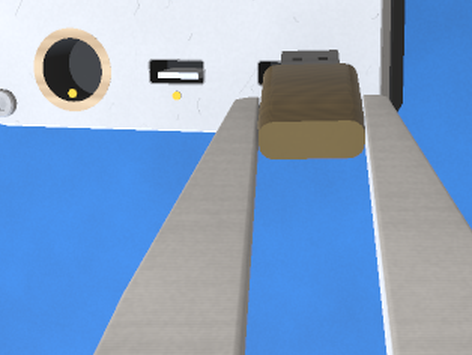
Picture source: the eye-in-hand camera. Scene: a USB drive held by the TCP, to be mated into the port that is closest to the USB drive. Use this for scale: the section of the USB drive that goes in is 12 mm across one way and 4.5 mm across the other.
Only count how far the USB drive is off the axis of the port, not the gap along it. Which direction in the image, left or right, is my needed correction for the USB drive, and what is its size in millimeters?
Left, 5.9 mm
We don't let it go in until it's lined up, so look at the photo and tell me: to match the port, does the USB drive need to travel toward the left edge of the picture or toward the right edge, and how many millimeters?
Toward the left edge, 5.9 mm
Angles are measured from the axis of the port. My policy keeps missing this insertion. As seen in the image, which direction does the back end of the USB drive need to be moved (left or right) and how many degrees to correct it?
Left, 10 degrees
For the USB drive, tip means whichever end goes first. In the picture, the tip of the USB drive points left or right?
left
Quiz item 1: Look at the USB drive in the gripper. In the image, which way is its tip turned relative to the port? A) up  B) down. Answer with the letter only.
A
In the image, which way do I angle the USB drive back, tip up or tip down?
Tip down
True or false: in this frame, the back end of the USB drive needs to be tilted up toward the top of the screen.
True
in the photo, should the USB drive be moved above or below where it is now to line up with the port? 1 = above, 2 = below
2
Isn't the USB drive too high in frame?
Yes
